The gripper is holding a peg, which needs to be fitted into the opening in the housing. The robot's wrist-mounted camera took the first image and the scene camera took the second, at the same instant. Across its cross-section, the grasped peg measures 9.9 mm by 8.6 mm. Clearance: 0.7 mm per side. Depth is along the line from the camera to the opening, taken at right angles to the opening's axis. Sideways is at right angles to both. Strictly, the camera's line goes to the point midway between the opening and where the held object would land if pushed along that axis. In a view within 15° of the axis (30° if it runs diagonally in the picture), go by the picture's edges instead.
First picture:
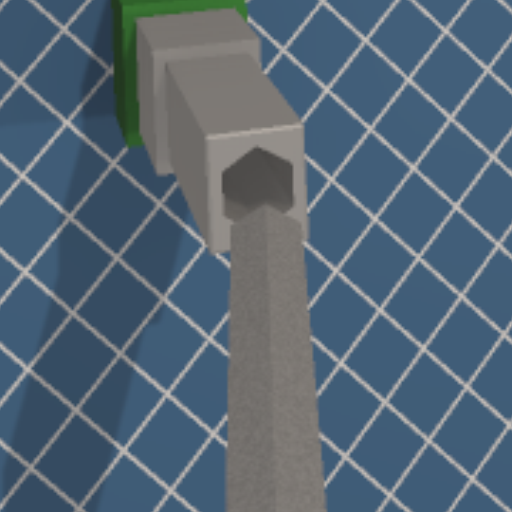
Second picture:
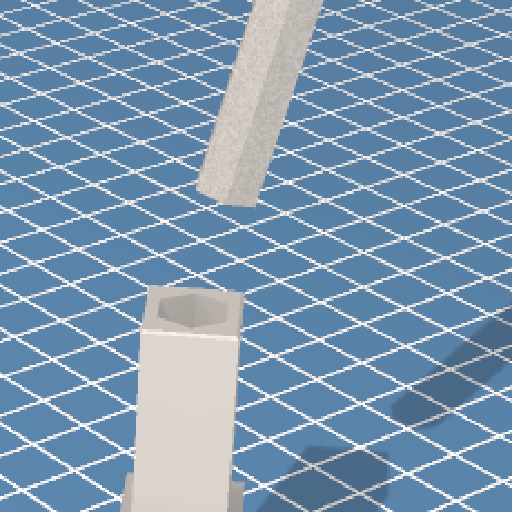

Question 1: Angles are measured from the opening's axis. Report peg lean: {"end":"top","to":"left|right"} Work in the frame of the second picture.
{"end":"top","to":"right"}
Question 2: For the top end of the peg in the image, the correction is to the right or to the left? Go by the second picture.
left
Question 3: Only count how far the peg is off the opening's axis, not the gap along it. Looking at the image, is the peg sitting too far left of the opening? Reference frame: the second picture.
No
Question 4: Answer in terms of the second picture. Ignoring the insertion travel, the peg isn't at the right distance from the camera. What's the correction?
Move it farther from the camera.
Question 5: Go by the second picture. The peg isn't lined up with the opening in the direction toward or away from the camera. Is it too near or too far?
Too near
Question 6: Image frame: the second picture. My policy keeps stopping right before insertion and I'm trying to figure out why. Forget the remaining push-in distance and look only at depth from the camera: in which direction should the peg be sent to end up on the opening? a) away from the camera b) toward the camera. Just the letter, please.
a
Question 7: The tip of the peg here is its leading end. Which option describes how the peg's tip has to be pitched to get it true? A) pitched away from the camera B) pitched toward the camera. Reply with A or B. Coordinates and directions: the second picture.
A
